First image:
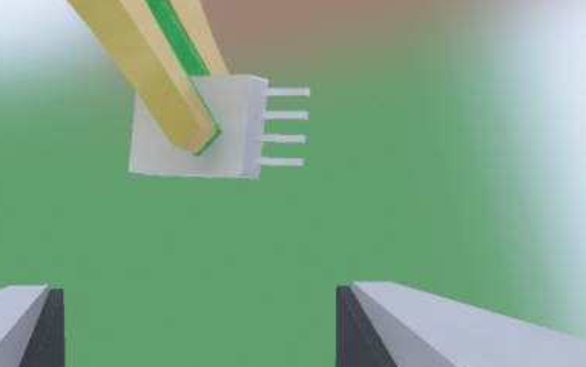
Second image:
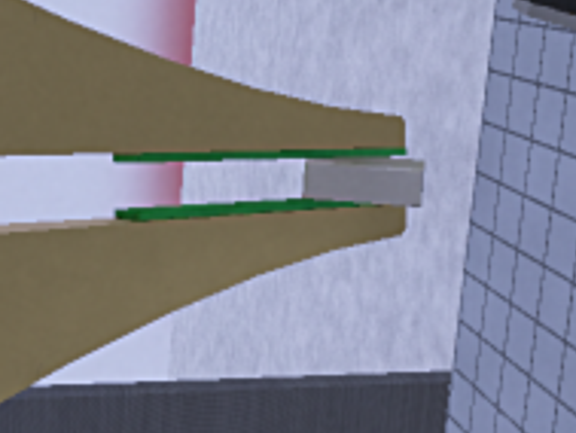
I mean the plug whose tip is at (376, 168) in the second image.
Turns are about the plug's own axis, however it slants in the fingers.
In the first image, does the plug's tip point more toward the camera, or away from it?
Toward
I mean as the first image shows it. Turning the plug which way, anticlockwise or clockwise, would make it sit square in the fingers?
Clockwise
